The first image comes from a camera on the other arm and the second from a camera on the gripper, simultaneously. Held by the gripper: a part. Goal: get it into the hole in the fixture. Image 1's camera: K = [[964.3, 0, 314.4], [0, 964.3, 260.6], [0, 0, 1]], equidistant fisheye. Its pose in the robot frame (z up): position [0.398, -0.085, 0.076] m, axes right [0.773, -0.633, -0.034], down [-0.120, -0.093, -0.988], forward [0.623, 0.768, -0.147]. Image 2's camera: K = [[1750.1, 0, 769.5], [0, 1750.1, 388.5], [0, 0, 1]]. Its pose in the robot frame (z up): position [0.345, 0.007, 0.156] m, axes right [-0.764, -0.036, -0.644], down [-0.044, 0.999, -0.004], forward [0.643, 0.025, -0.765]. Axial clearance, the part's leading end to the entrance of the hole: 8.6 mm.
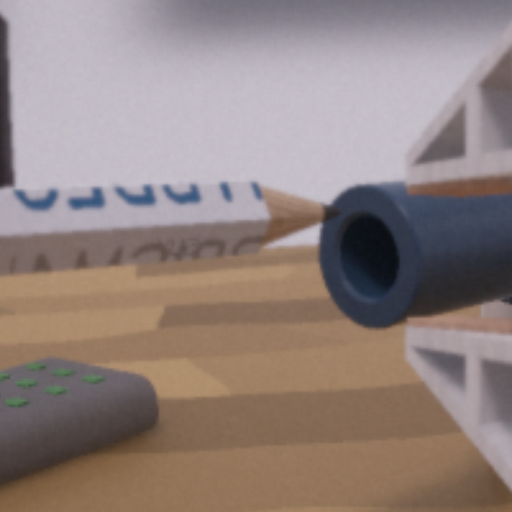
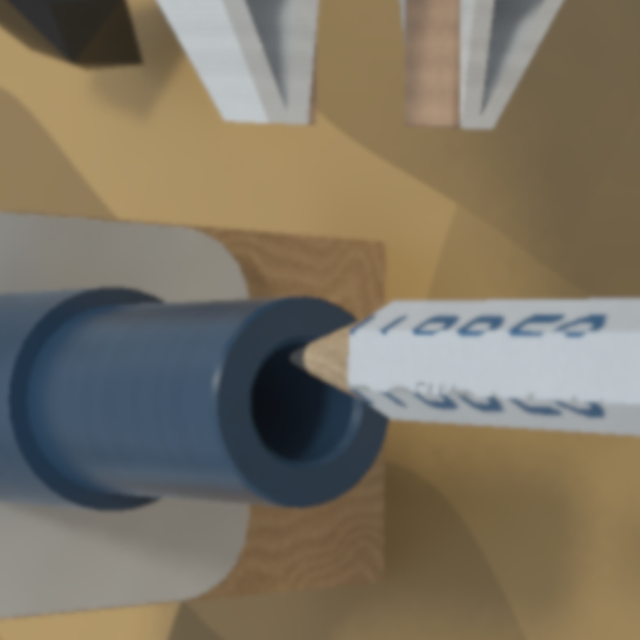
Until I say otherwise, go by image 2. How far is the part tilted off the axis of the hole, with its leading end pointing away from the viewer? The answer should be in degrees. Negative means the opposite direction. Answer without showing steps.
3
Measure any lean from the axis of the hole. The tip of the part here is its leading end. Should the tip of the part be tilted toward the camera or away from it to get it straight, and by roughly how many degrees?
Toward the camera, 3°
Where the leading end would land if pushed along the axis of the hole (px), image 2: [240, 358]
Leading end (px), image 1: [338, 211]
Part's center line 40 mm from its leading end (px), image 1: [52, 228]
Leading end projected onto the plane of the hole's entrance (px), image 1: [385, 206]
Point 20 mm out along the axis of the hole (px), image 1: [251, 276]
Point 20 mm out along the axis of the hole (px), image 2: [441, 404]
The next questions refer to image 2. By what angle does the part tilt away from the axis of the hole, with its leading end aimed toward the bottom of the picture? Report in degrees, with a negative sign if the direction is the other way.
-1
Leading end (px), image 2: [295, 357]
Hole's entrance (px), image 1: [365, 257]
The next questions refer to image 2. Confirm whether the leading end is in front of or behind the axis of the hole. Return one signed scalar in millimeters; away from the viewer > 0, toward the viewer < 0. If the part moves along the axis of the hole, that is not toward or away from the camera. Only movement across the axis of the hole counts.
-7
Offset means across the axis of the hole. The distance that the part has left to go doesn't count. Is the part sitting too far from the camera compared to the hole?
No
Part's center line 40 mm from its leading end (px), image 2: [591, 365]
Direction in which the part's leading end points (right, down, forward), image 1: [0.76, -0.07, 0.64]
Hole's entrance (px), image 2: [307, 402]
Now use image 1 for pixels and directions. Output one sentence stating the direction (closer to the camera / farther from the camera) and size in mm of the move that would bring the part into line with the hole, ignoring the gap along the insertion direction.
Move it 5 mm farther from the camera.
